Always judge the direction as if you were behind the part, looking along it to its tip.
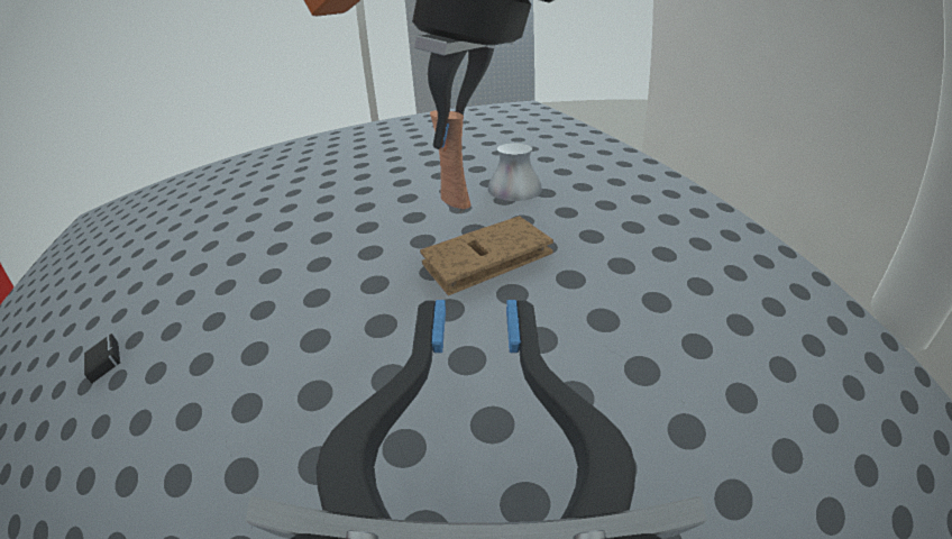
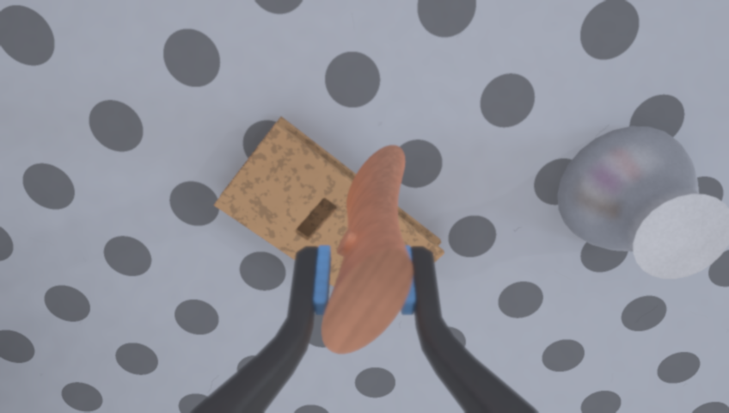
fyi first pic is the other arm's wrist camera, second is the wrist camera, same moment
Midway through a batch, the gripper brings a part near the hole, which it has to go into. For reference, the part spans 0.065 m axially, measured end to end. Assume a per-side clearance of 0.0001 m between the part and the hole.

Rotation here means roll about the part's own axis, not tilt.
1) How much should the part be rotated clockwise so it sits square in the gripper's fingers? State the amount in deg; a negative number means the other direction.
-29
